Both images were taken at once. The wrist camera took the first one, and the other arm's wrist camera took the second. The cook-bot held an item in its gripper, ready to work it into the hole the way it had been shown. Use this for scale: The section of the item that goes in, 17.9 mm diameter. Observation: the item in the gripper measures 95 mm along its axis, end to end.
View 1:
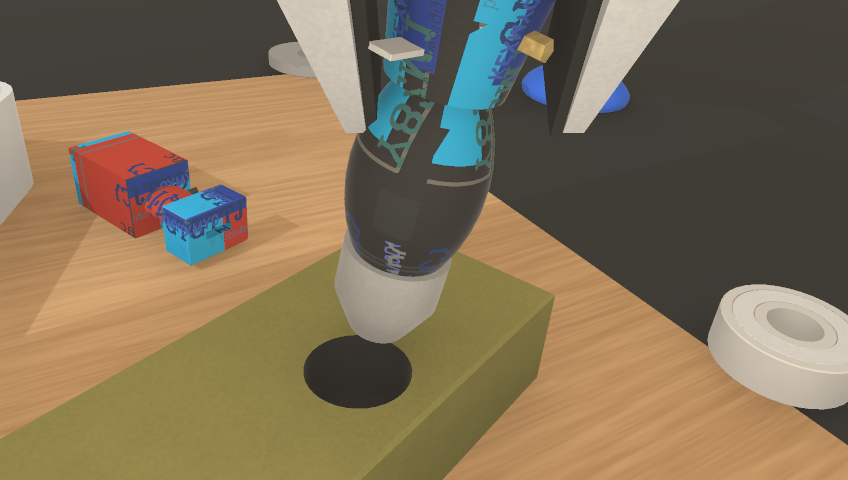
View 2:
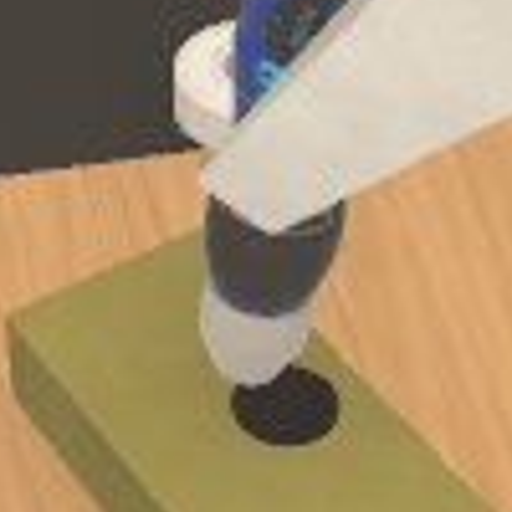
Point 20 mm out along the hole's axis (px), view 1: x=362, y=270
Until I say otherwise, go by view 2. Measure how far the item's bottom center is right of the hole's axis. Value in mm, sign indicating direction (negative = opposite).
-7
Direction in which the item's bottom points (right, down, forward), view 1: [-0.24, 0.80, 0.54]
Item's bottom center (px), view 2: x=245, y=365
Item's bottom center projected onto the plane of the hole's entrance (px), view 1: x=376, y=340
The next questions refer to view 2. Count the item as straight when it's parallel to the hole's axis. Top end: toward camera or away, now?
away
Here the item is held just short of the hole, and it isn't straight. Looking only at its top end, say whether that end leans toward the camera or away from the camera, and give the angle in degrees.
Away from the camera, 8°
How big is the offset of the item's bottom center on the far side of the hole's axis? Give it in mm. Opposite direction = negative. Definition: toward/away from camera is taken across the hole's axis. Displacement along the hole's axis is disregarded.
5
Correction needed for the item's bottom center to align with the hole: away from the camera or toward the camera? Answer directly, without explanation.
Toward
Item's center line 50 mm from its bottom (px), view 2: x=296, y=110
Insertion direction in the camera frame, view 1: [-0.08, 0.86, 0.51]
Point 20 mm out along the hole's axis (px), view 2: x=292, y=322
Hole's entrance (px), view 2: x=285, y=404
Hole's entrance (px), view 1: x=358, y=369
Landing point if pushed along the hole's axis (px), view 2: x=244, y=380
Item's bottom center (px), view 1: x=377, y=322
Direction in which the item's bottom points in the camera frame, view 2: [-0.08, 0.74, 0.67]
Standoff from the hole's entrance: 4 mm
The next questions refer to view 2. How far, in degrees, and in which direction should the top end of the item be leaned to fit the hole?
6° to the left
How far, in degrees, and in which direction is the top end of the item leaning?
6° to the right
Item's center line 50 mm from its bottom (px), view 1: x=452, y=53
